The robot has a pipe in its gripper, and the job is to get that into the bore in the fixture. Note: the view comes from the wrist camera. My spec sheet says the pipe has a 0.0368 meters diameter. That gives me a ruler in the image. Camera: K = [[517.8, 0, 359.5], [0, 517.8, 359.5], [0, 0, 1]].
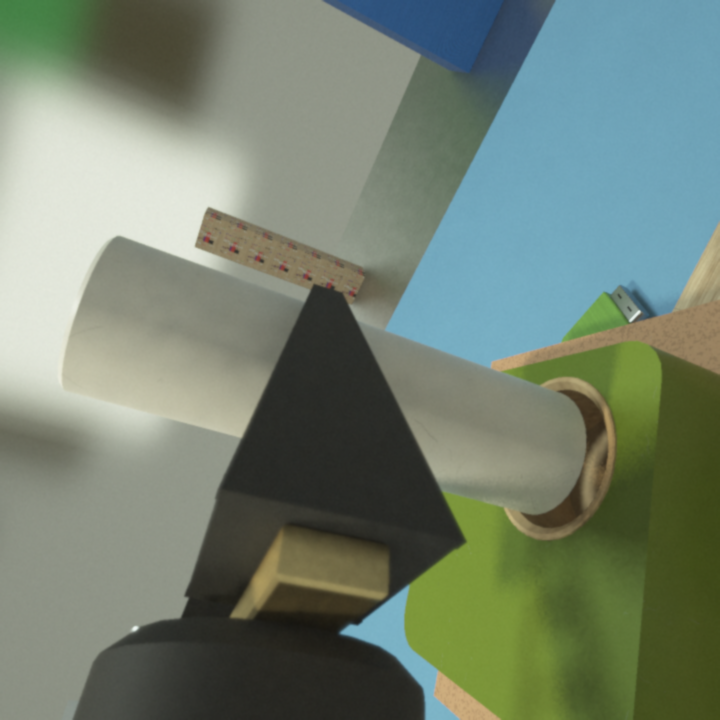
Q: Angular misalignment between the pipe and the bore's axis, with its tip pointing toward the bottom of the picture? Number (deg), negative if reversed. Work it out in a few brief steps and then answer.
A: Tip at (538, 451)
50 mm back along its center line: (389, 404)
If it were straight, that would be at (389, 404)
The difference has a component of 0.2 px toward the top of the picture
At about 3.73 px/mm, that's 0.2 / 3.73 = 0.1 mm
Its tail end leans asin(0.1 / 50) = 0° that way
So: 0
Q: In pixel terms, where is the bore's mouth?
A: (547, 454)
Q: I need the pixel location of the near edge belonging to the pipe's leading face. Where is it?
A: (582, 464)
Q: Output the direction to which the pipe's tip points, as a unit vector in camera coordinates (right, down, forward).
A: [0.91, 0.30, 0.30]
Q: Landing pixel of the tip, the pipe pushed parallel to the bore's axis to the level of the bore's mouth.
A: (547, 453)
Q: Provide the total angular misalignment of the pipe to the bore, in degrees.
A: 0
